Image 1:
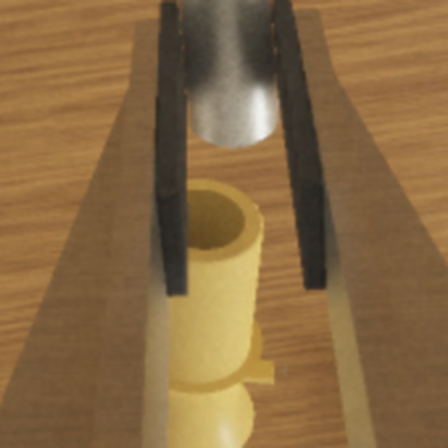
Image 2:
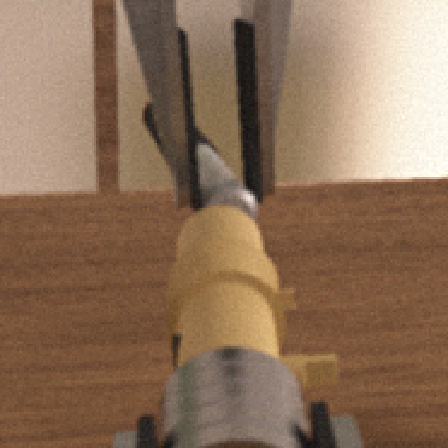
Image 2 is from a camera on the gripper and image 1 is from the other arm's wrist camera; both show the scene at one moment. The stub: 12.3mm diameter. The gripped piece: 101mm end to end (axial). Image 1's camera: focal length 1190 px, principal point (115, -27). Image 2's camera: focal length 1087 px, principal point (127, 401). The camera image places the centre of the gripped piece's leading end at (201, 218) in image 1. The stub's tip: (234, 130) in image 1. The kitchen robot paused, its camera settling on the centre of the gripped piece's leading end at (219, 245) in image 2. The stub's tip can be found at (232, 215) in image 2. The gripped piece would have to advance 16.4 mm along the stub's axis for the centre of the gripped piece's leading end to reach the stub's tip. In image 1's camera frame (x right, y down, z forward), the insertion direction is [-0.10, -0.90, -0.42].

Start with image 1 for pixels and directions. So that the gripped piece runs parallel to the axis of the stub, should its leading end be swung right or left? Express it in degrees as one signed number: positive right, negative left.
-7

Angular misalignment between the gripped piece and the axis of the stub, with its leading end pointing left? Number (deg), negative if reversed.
-7

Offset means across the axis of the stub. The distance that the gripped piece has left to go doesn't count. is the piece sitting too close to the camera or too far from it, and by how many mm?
too far from the camera, 2 mm

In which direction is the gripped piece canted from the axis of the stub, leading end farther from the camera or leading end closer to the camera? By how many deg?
closer, 6°

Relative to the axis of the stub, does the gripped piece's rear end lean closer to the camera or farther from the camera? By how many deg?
farther, 6°

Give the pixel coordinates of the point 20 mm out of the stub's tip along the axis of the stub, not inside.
(242, 245)

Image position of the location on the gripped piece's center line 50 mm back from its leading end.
(184, 441)

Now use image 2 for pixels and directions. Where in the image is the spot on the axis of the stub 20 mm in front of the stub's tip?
(247, 236)

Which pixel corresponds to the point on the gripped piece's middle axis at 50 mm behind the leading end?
(226, 345)

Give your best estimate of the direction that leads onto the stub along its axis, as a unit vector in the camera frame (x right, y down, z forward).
[-0.07, -0.38, 0.92]

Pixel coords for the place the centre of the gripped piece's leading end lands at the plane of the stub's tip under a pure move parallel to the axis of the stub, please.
(208, 228)

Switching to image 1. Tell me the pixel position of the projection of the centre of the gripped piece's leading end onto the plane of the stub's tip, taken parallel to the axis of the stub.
(192, 124)
